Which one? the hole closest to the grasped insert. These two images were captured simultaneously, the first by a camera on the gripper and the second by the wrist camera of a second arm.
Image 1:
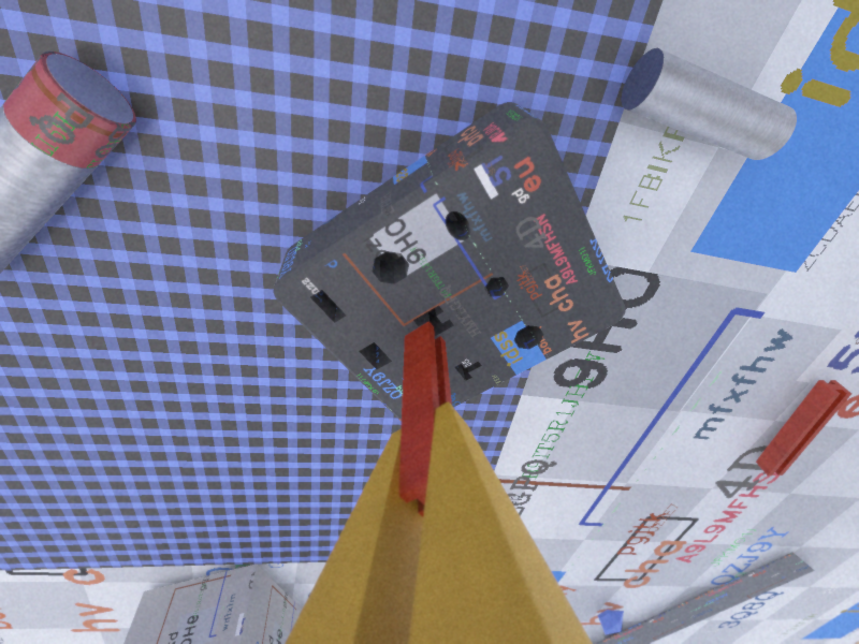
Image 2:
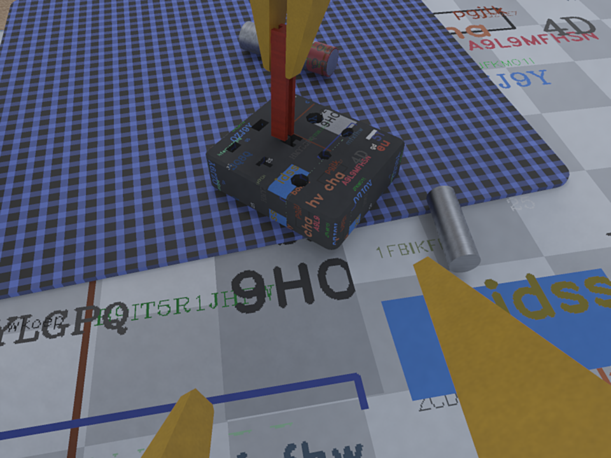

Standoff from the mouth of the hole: 2.3 mm

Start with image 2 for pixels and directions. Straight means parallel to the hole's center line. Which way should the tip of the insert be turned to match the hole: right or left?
Right

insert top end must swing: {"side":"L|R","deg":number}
{"side":"L","deg":2}
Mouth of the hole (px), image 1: [433, 322]

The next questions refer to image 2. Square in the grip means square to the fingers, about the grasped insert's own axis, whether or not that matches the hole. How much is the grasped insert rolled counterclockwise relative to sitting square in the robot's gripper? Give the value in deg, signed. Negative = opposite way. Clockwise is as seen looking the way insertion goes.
0

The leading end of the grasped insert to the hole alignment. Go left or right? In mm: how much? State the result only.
Right, 4.3 mm
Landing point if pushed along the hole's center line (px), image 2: [282, 138]
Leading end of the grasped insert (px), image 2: [282, 134]
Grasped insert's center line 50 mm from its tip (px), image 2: [284, 33]
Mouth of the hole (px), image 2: [291, 139]

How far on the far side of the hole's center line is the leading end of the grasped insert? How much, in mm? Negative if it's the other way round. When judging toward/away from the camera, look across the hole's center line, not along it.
1.2

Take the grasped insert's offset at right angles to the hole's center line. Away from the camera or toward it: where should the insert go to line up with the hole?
Toward it
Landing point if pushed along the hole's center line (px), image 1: [424, 333]
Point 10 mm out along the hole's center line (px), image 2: [291, 123]
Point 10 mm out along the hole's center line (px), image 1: [438, 345]
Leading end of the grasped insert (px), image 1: [425, 338]

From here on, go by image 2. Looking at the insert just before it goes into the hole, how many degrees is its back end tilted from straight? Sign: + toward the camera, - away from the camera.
-6°

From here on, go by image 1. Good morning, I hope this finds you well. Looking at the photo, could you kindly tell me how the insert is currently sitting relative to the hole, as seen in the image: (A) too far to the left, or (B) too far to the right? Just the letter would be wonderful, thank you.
A

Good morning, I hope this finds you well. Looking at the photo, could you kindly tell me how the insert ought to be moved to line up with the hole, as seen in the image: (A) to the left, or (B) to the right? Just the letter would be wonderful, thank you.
B
